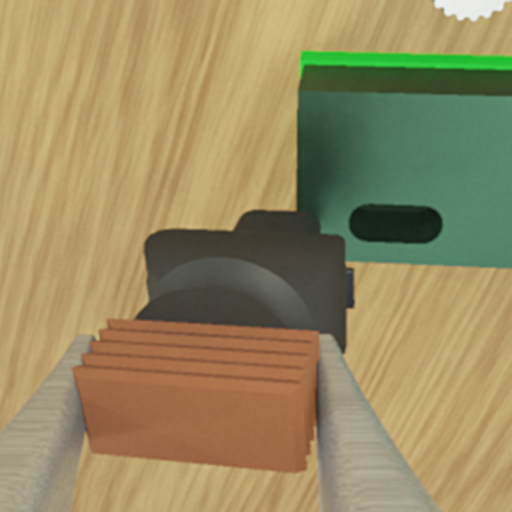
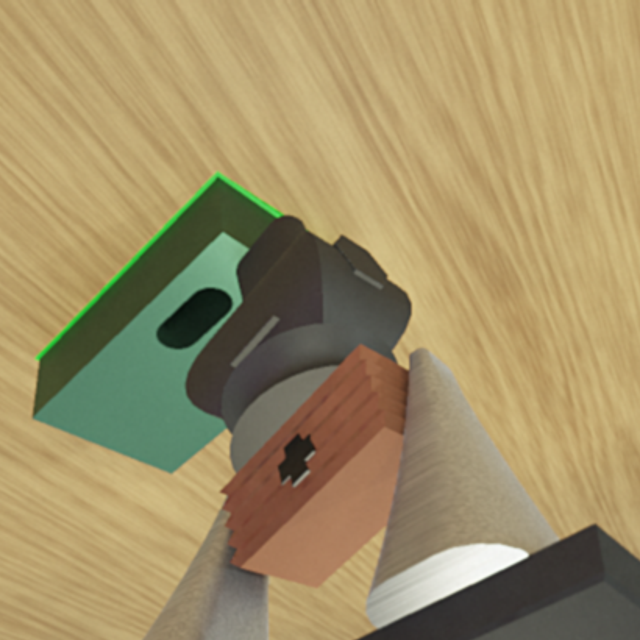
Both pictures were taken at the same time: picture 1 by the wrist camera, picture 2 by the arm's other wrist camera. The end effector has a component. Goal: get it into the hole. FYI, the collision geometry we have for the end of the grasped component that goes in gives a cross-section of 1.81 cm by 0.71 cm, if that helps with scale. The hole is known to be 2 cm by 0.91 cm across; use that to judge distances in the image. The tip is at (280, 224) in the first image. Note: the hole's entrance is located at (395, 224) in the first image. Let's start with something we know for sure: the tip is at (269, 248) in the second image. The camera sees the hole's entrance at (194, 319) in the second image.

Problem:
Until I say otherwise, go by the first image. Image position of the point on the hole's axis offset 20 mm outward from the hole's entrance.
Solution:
(398, 269)

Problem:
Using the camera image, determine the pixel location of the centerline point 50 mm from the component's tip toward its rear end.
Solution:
(218, 356)

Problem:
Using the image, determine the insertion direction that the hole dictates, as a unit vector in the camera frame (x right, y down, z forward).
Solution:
[0.09, -0.53, 0.84]

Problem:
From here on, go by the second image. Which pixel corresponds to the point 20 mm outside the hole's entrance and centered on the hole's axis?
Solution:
(197, 389)

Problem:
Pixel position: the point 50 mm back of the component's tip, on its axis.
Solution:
(322, 426)

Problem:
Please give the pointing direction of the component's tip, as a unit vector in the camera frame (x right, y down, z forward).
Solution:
[-0.28, -0.67, 0.69]

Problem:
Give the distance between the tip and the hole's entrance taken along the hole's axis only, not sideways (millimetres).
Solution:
1.1 mm

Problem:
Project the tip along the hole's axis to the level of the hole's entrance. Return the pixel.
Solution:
(269, 245)

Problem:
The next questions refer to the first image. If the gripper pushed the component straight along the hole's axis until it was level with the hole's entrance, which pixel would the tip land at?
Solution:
(280, 222)

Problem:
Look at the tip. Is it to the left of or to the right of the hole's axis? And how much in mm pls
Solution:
left, 24.4 mm

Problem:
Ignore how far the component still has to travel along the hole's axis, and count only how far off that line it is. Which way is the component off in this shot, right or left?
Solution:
It's off to the left.

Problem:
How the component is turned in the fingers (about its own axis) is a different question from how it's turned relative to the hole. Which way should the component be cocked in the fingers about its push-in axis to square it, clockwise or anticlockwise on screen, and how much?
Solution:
clockwise, 3°

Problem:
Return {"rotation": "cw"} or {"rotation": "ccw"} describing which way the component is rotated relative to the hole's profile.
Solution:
{"rotation": "ccw"}

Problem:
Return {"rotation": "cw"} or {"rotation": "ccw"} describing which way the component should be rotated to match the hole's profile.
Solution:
{"rotation": "cw"}

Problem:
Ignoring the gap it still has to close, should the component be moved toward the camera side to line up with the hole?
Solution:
Yes

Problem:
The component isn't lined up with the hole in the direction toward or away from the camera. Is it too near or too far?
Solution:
Too far

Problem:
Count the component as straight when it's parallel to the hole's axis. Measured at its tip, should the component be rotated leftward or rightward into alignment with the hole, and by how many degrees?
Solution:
Leftward, 6°

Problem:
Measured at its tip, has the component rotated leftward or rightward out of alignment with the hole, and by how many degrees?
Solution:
Rightward, 6°
